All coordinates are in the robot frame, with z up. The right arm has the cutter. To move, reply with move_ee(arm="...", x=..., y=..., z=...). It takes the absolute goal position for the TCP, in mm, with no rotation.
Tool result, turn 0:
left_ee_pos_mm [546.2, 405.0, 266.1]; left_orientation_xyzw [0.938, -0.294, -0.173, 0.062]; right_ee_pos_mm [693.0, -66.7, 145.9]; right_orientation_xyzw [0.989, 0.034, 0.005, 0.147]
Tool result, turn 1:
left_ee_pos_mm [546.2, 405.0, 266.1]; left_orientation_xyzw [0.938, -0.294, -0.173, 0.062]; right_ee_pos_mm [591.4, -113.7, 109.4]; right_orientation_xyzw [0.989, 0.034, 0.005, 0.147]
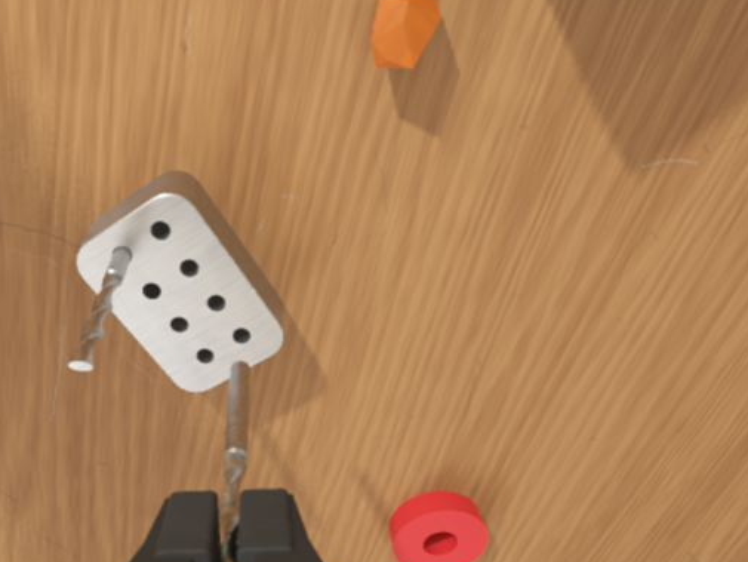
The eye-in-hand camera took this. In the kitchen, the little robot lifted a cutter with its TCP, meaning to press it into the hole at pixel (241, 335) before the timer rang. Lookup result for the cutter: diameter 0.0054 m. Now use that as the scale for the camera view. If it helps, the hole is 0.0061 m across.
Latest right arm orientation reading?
[0.989, 0.034, 0.005, 0.147]
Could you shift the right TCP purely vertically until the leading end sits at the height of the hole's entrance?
move_ee(arm="right", x=591.4, y=-113.7, z=76.8)
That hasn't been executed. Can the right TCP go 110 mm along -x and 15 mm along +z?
move_ee(arm="right", x=481.4, y=-113.7, z=124.4)
